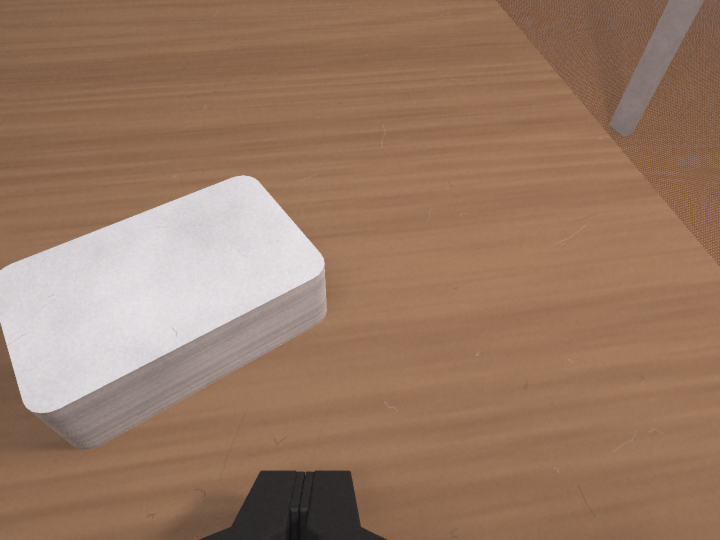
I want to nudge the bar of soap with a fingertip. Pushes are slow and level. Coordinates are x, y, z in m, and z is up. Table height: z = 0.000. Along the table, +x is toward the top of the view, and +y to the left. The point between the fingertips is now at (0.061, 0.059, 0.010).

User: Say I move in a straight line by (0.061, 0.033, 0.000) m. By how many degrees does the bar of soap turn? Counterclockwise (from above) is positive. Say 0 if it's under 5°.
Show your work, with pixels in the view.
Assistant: The push goes from (305, 511) to (215, 303).
In the view, it goes mostly up.
The center of mass is at (174, 295). Projected to the push's height, it's at (176, 300).
The push's line passes right of the center of mass.
Pushing up, right of the center of mass, turns it counterclockwise.
Answer: 13

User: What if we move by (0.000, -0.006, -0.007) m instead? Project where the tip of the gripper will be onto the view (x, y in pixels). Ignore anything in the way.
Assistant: (329, 519)
